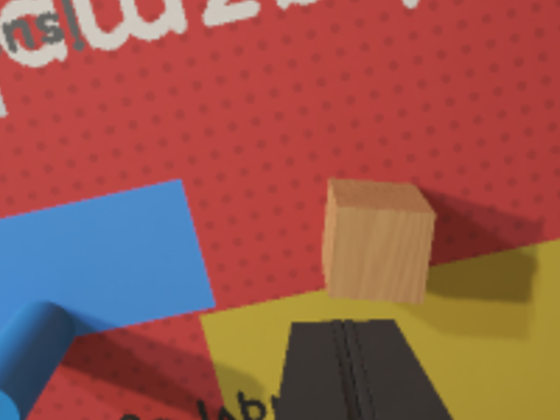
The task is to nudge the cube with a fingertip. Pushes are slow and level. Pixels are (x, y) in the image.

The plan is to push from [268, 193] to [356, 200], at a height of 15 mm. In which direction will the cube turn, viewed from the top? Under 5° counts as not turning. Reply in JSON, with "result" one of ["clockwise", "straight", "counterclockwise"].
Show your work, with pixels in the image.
In the image, it goes mostly right.
The center of mass is at [373, 237].
The push's line passes above the center of mass.
Pushing right, above the center of mass, turns it clockwise.
Answer: {"result": "clockwise"}
